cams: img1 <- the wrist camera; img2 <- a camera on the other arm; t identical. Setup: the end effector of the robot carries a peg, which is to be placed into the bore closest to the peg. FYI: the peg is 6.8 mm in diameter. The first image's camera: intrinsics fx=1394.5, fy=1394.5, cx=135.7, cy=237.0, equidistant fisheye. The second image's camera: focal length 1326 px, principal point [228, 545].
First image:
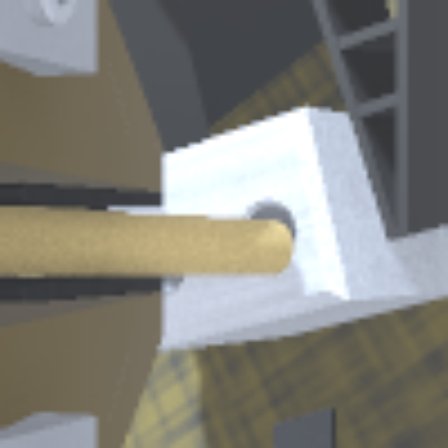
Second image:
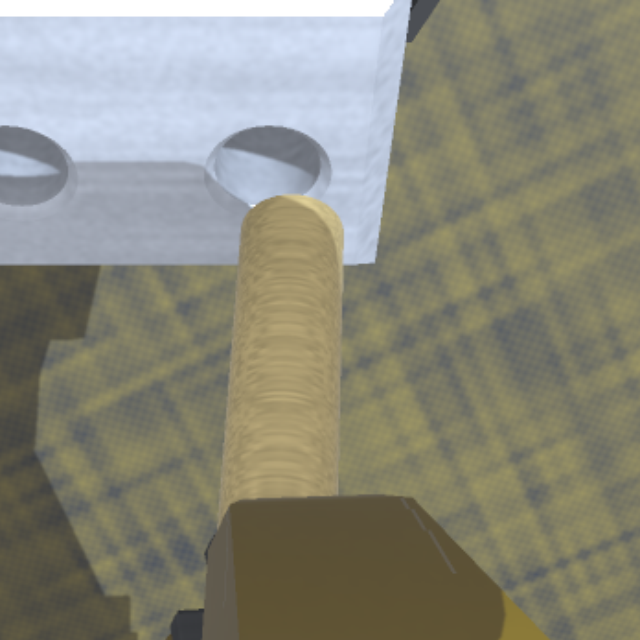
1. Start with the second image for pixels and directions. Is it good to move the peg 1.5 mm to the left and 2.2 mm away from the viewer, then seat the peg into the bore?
Not yet. That move goes the wrong way. Swing the peg's back end 3.4° to the right and 2.3° away from the viewer, pivoting on its tip. Move the peg 1.5 mm to the left and 2.2 mm toward the viewer. Then slide it straight in.
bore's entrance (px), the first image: [267, 233]
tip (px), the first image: [269, 247]
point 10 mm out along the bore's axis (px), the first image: [224, 233]
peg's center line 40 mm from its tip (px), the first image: [41, 241]
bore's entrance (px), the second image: [267, 175]
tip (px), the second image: [292, 233]
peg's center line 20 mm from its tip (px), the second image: [279, 483]
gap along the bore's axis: 3.1 mm
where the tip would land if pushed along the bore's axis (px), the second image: [291, 199]
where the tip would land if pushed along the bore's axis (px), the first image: [282, 247]
